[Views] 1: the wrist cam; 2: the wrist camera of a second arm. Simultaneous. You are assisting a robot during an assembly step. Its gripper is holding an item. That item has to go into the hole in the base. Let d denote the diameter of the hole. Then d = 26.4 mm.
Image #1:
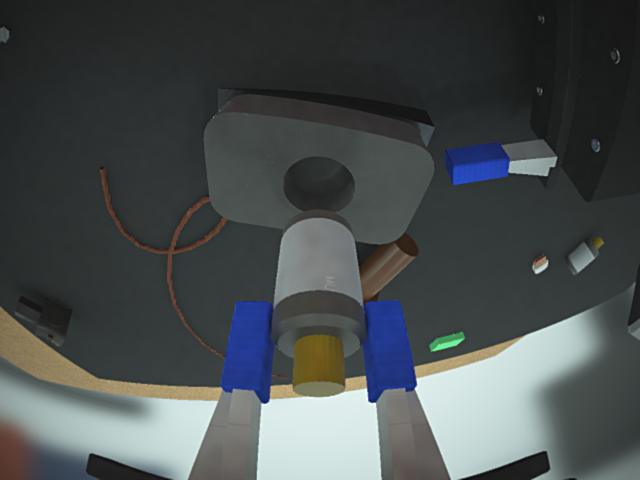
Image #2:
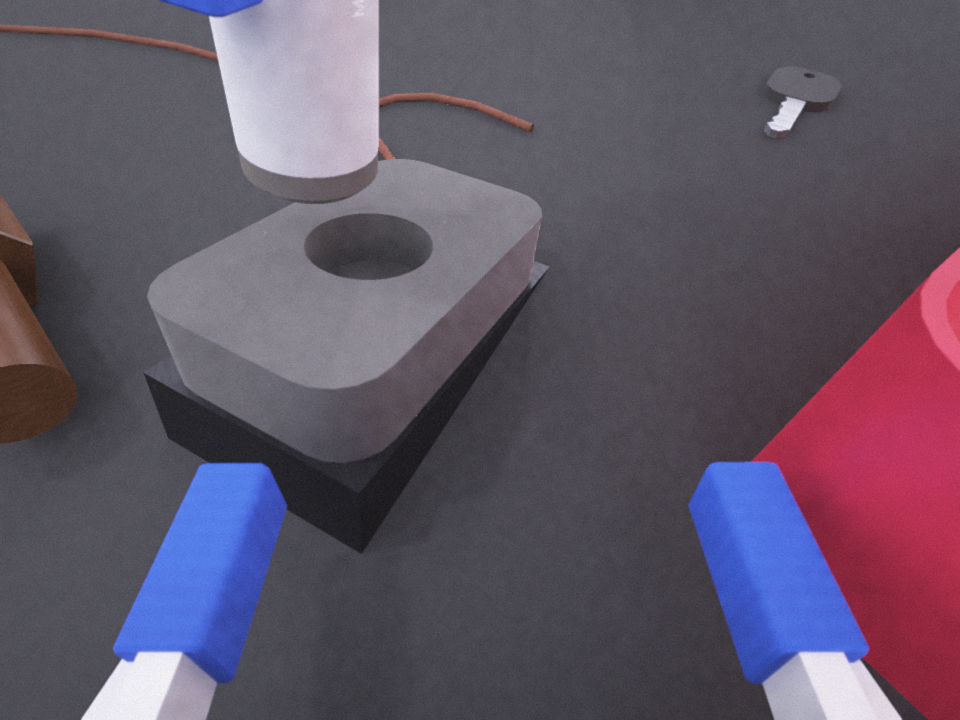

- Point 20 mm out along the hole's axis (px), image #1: [314, 226]
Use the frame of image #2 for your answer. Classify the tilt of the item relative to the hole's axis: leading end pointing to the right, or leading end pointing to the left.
Left
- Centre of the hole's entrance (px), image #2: [369, 243]
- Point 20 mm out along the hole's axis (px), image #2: [363, 147]
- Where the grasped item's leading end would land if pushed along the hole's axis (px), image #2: [320, 231]
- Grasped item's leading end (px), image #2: [312, 173]
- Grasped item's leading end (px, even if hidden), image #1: [317, 234]
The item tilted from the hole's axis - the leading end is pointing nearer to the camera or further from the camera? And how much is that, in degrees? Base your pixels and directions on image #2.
Further, 6.5°
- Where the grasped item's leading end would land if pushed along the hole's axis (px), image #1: [320, 211]
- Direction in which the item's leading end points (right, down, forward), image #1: [0.00, -0.68, 0.73]
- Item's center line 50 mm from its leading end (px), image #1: [318, 369]
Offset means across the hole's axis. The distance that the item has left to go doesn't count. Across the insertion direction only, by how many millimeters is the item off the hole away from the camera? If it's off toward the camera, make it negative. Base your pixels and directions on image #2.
+5.6 mm
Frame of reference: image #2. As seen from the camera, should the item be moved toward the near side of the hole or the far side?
near
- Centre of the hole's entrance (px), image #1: [318, 187]
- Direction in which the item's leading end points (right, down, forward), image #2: [-0.15, 0.65, 0.75]
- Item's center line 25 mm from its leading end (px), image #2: [298, 29]
